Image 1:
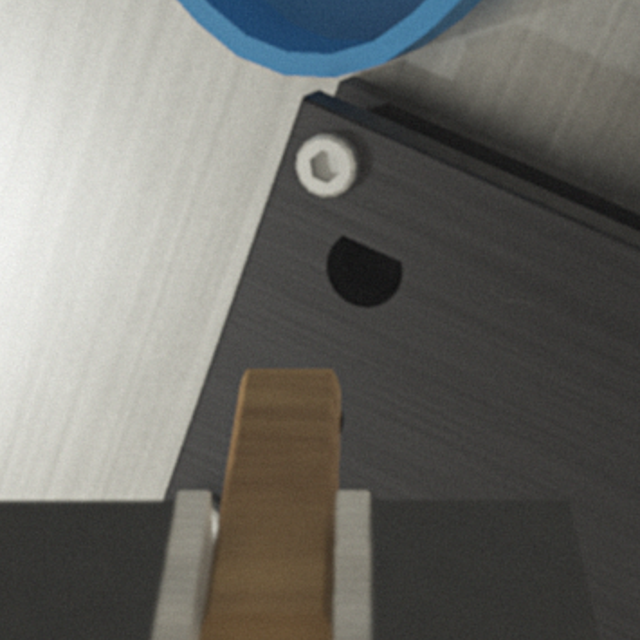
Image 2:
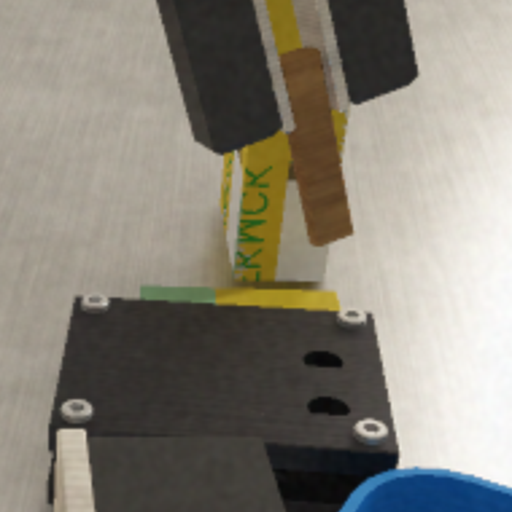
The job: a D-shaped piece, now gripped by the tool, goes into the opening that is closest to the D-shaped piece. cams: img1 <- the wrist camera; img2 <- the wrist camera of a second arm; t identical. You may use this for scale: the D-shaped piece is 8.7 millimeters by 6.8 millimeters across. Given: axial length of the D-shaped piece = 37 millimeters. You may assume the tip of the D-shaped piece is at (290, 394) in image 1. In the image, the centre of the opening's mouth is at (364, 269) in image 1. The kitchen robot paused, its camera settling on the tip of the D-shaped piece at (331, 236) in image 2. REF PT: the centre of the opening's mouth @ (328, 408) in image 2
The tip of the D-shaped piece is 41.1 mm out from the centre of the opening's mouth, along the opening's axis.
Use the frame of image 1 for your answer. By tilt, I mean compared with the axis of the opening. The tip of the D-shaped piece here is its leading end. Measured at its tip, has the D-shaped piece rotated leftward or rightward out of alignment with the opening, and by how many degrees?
Leftward, 16°
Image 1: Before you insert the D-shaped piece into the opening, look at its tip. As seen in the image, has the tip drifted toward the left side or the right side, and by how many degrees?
The left side, 16 degrees
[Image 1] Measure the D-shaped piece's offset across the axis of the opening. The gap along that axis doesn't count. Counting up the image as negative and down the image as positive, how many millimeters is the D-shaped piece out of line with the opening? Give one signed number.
+1.0 mm
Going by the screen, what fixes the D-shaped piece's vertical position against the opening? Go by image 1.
Bring it higher
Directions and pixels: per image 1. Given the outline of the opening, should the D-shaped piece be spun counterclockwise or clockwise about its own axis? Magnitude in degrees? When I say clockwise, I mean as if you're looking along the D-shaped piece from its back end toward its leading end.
Clockwise, 20°
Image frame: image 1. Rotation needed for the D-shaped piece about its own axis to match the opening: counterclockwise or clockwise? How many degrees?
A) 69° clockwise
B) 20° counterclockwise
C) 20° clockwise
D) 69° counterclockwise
C
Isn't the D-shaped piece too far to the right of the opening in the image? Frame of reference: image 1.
Yes
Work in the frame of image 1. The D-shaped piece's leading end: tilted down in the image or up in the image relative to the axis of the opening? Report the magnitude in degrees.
Up, 6°
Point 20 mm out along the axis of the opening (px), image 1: (310, 315)
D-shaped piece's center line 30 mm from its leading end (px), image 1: (272, 583)
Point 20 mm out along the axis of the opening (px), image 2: (341, 328)
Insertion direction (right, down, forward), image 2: [0.02, 0.83, 0.56]
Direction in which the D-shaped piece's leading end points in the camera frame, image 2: [0.31, 0.82, 0.49]
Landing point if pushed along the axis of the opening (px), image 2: (305, 408)
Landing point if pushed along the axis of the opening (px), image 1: (405, 280)
